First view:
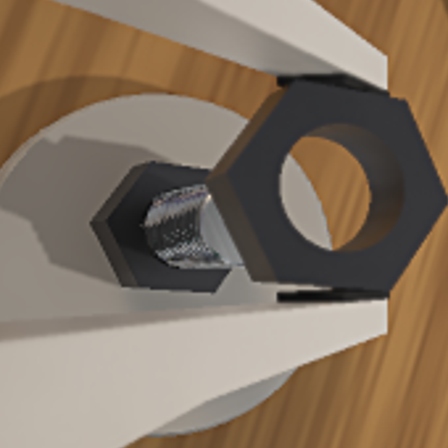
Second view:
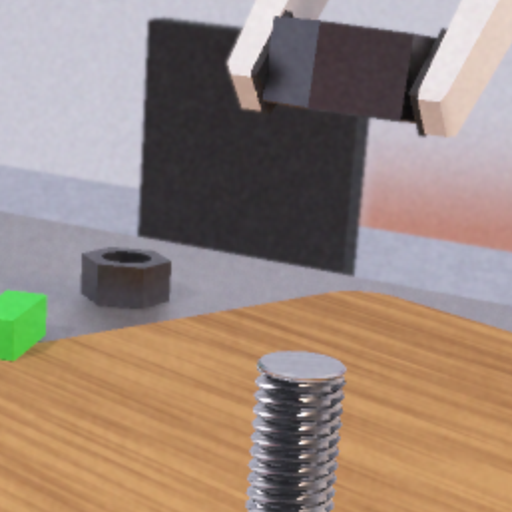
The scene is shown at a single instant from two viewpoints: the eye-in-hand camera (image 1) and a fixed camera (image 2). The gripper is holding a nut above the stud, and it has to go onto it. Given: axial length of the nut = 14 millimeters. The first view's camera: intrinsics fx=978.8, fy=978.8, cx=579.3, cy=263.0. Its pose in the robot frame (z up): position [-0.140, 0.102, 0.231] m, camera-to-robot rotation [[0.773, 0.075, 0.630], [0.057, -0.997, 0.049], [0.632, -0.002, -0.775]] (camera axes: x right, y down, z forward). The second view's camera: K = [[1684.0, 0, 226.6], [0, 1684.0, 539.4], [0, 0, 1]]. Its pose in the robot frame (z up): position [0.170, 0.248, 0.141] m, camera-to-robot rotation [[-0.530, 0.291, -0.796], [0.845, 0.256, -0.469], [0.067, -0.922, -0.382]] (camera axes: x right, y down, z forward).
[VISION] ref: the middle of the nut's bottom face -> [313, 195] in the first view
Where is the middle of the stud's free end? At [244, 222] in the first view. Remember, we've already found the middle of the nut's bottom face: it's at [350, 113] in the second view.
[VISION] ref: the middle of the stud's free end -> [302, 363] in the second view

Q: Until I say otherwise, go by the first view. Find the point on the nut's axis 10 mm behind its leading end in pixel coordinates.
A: [335, 189]

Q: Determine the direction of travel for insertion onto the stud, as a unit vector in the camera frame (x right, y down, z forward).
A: [-0.63, 0.00, 0.77]

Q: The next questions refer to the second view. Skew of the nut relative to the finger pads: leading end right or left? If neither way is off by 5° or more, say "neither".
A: neither

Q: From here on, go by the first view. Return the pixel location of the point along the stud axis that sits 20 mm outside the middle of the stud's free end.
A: [289, 218]

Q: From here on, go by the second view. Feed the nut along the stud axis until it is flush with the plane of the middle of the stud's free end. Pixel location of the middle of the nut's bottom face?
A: [328, 358]

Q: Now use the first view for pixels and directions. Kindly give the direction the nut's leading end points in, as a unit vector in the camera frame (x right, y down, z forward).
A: [-0.53, 0.01, 0.85]

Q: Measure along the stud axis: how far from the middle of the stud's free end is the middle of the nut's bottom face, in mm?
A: 42.1 mm

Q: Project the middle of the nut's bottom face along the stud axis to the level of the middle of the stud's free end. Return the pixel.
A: [211, 208]

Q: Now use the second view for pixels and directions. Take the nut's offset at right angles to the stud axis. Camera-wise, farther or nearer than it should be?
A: Farther

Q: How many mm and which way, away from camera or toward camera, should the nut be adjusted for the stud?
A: 4.4 mm toward the camera.

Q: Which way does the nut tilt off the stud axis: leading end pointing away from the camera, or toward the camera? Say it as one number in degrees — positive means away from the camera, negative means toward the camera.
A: -7

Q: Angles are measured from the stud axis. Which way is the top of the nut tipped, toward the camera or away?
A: away

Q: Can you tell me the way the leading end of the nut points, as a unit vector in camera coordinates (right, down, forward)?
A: [-0.13, 0.95, 0.28]

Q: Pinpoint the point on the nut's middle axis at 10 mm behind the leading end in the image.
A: [360, 51]

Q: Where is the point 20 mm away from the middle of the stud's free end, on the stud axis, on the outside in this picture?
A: [312, 248]
